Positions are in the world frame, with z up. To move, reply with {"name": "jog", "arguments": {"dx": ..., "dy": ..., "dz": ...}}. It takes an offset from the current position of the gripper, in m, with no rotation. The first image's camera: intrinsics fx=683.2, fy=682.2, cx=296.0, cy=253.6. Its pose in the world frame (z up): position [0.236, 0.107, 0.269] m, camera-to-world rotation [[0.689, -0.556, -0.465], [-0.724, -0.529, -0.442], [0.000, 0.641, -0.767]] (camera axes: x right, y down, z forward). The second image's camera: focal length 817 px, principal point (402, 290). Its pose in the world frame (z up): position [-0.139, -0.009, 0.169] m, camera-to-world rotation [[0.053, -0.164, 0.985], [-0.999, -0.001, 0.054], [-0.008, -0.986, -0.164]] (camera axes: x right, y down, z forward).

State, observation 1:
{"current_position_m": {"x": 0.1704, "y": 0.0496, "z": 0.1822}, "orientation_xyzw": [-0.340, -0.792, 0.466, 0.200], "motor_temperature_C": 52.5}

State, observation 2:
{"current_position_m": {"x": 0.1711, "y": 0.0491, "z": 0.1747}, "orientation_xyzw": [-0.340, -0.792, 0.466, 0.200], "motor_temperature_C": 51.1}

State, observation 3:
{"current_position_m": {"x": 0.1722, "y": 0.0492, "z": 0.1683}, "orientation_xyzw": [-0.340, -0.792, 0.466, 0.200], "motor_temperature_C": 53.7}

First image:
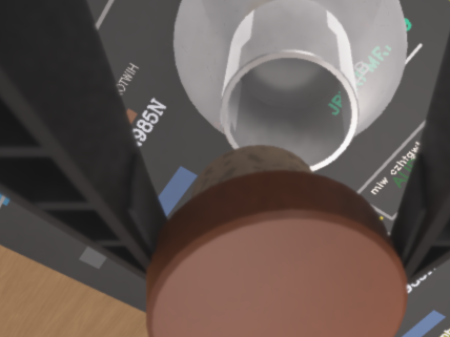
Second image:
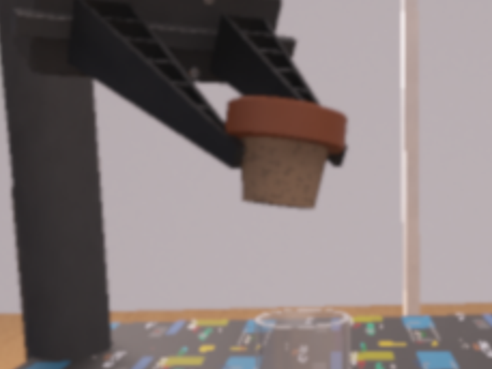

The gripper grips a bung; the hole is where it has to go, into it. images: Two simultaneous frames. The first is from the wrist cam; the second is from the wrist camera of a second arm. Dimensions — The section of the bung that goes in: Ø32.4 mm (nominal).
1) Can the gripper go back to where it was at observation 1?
{"name": "jog", "arguments": {"dx": -0.0018, "dy": 0.0004, "dz": 0.0139}}
